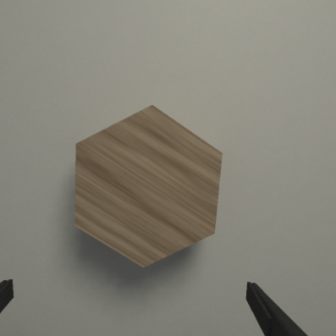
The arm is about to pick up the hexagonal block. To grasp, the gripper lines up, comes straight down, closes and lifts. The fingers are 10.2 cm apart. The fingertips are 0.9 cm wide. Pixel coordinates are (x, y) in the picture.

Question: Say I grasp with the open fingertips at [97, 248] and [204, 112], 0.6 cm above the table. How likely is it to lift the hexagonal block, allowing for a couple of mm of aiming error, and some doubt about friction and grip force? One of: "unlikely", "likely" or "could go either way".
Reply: likely
